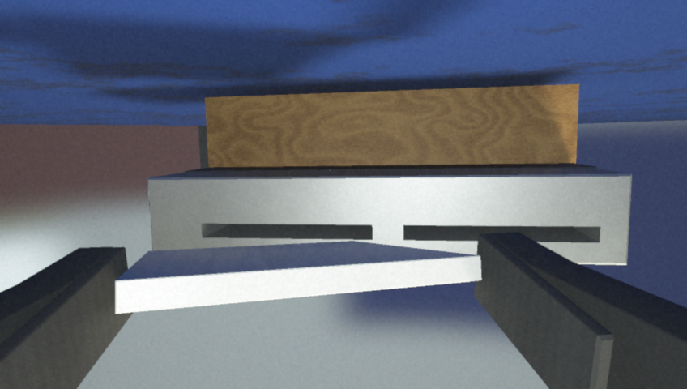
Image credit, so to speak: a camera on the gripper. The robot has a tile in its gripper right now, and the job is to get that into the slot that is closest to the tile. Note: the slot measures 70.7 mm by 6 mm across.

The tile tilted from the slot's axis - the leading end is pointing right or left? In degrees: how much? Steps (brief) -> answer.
Leading end at [258, 252]
50 mm back along its center line: [291, 266]
If it were straight, that would be at [188, 305]
The difference has a component of 93.6 px right
At about 3.99 px/mm, that's 93.6 / 3.99 = 23.5 mm
Its rear end leans asin(23.5 / 50) = 28° that way, so its leading end points left
Answer: 28° left
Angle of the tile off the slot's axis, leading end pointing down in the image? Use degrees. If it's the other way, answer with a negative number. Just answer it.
10
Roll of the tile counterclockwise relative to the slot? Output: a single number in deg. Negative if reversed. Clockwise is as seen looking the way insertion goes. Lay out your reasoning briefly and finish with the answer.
Across its leading end, its midline runs from [258, 245] to [258, 260]
Matched to the slot, that would run from [258, 245] to [258, 260]
So it's rolled about 0°
Answer: 0
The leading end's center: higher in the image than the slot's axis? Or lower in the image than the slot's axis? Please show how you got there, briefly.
Leading end at [258, 252], slot at [284, 231]
Gap along the axis ≈ 26.5 mm
Pushed straight in, it lands at [280, 236]
Its miss has a component of 5.3 px down in the image
Scale that way ≈ 2.44 px/mm
Offset = 5.3 / 2.44 = 2.2 mm
Answer: Lower
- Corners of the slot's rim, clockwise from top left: [201, 223], [372, 224], [372, 239], [202, 237]
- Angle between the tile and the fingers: 22°
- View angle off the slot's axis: 20°
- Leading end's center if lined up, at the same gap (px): [263, 247]
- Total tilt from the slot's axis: 30°
